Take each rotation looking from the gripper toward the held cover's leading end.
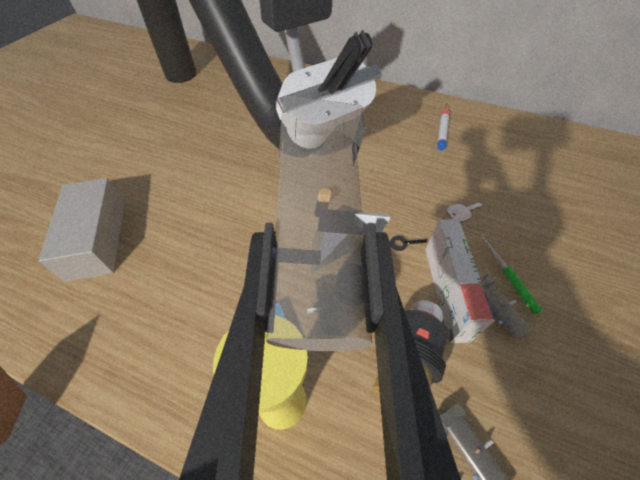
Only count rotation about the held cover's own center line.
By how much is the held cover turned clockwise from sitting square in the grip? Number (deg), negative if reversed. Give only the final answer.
8
